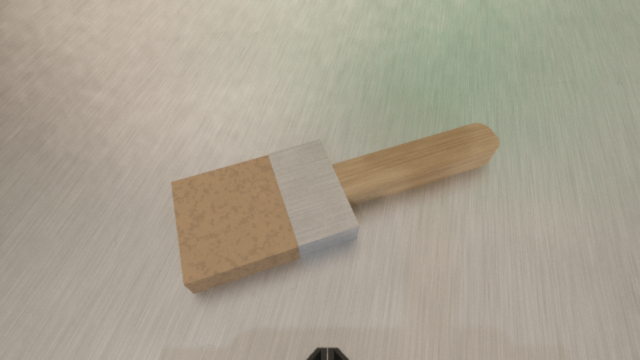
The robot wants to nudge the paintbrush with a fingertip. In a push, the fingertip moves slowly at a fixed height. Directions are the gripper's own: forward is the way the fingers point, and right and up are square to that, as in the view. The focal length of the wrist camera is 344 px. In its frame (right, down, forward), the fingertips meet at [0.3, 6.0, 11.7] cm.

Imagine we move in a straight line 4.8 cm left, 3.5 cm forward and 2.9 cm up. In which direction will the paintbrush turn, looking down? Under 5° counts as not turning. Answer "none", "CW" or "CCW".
CW

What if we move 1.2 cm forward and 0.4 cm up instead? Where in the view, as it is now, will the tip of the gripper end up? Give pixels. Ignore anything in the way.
[327, 323]
